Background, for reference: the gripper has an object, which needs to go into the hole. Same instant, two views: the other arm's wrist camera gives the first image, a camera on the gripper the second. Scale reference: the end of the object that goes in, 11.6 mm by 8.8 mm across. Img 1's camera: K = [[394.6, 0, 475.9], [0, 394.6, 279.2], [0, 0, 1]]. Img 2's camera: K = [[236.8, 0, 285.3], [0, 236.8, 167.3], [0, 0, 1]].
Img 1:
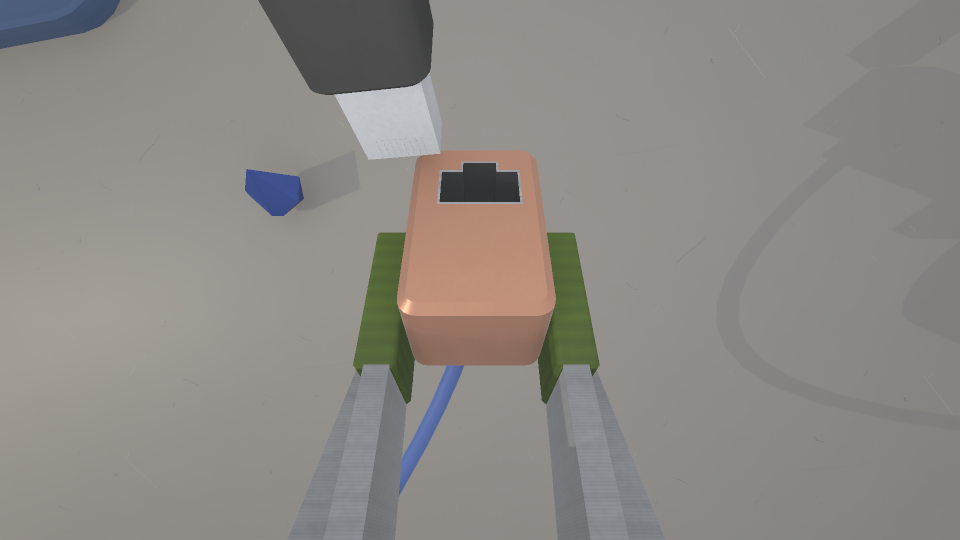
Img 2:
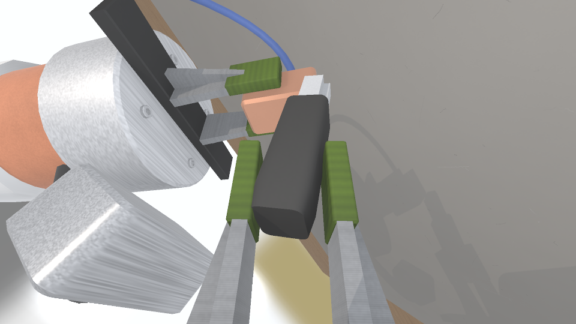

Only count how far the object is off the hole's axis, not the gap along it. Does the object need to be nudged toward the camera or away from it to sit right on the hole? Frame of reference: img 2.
Away from it
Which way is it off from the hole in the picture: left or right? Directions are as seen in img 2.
Right
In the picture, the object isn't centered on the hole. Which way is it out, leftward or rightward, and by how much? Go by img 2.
Rightward, 7.9 mm
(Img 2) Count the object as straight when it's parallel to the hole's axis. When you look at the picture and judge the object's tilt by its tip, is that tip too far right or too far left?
The tip is too far right.
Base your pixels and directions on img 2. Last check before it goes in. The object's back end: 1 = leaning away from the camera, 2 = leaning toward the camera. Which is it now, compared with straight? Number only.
2
